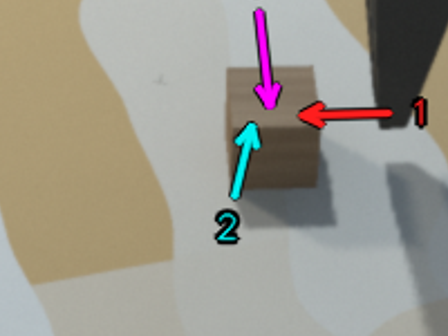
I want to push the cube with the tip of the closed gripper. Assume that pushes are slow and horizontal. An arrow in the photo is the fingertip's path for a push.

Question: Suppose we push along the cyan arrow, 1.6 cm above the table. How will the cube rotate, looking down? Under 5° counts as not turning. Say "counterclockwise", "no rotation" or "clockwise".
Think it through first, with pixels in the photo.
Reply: The push goes from [234, 196] to [251, 126].
In the photo, it goes mostly up.
The center of mass is at [271, 127]. Projected to the push's height, it's at [272, 110].
The push's line passes left of the center of mass.
Pushing up, left of the center of mass, turns it clockwise.
Answer: clockwise
